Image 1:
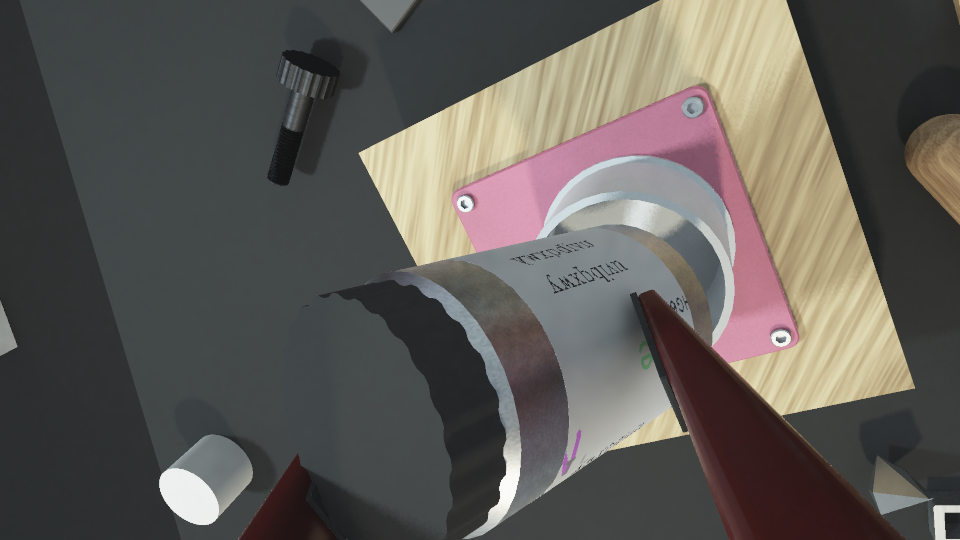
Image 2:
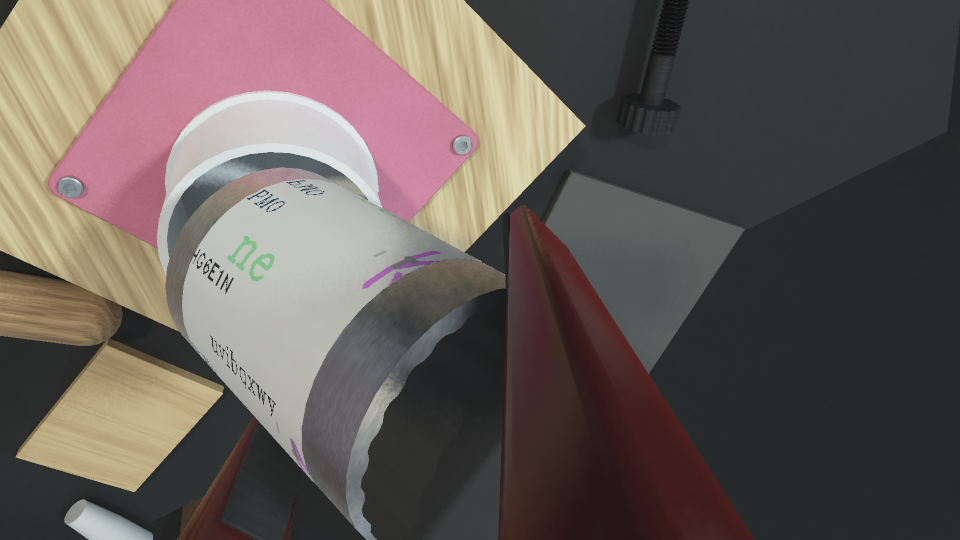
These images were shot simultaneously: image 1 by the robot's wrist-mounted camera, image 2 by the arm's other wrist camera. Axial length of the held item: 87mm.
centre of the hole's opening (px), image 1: x=624, y=290
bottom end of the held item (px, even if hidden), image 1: x=623, y=318
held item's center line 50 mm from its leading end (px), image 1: x=498, y=371
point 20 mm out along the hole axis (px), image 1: x=616, y=322
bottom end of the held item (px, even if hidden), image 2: x=271, y=266
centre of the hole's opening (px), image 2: x=279, y=247
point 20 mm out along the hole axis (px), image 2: x=280, y=289
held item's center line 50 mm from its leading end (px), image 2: x=392, y=360
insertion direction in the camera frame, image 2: [-0.27, -0.53, 0.80]
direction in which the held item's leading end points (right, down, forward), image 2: [-0.69, -0.38, 0.62]
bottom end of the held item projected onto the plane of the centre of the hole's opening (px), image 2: x=270, y=241
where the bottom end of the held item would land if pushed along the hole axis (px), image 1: x=627, y=299
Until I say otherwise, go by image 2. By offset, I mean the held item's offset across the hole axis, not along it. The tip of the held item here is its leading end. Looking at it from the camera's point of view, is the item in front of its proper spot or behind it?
front
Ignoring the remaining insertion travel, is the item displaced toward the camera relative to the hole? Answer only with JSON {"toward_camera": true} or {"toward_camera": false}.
{"toward_camera": true}
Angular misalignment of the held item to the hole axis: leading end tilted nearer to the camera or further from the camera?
further
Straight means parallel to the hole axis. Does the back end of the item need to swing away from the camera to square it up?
Yes
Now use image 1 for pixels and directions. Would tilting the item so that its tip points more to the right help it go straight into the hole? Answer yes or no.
no
